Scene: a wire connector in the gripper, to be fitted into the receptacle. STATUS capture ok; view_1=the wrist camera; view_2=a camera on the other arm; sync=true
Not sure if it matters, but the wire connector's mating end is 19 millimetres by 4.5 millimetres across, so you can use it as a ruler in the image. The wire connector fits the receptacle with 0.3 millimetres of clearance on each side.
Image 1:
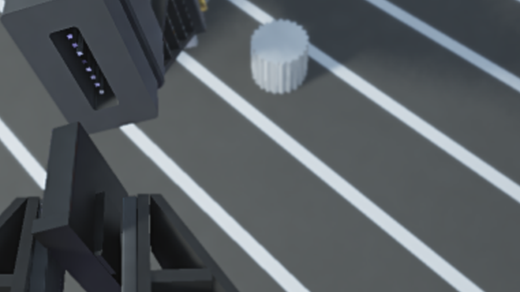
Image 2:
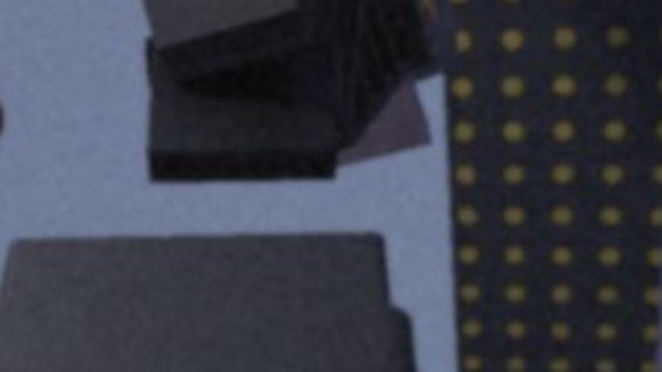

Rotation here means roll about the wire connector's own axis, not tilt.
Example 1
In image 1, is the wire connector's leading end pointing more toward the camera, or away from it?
away
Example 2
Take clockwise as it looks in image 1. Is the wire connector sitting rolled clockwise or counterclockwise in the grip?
counterclockwise
